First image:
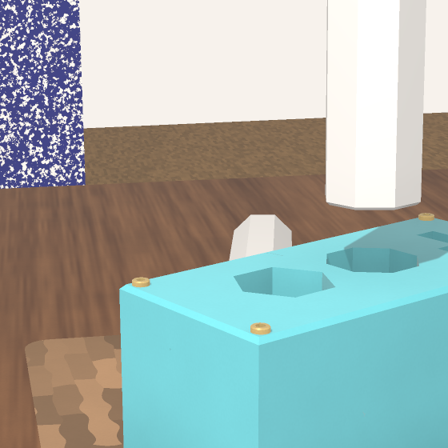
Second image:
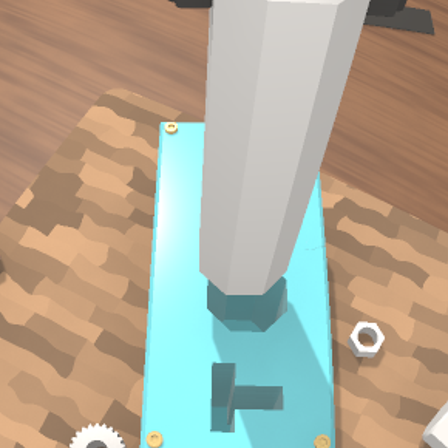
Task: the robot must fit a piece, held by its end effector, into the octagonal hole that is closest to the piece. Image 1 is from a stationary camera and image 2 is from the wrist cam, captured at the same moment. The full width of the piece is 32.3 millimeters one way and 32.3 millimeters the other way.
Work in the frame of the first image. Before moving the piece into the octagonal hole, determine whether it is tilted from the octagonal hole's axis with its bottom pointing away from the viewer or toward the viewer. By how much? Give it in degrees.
Toward, 1 degree

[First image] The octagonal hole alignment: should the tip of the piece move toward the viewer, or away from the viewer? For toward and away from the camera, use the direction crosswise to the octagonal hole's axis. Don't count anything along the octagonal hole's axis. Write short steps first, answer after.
The first image: bottom at (371, 201), octagonal hole at (372, 259)
The second image: bottom at (242, 256), octagonal hole at (247, 294)
Let g be the gap along the axis, d the offset away from the first image's camera, and s the offset to the right in the first image
s ≈ -0.6 mm
In the first image it looks 21.0 mm out along the axis: 0.96 g + 0.27 d = 21.0
In the second image it looks -4.2 mm across the axis (right is positive): 0.79 d - 0.61 s = -4.2
Solving: g = 23.5 mm, d = -5.8 mm
Final answer: Away

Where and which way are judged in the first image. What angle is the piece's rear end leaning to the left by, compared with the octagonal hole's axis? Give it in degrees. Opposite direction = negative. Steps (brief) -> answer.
Bottom at (371, 201)
50 mm back along its center line: (374, 60)
If it were straight, that would be at (375, 61)
The difference has a component of 1.3 px to the left
At about 2.97 px/mm, that's 1.3 / 2.97 = 0.4 mm
Its rear end leans asin(0.4 / 50) = 0° that way
Final answer: 0
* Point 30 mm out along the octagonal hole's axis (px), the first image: (374, 179)
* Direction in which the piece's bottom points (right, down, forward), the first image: [0.04, 0.97, 0.23]
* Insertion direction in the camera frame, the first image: [0.04, 0.97, 0.25]
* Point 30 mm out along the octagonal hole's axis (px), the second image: (253, 260)
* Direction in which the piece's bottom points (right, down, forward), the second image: [0.01, 0.40, 0.91]
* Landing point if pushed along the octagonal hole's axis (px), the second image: (238, 283)
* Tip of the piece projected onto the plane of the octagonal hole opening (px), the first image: (370, 264)

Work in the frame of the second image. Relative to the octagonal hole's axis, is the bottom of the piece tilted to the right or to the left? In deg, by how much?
Left, 1 degree
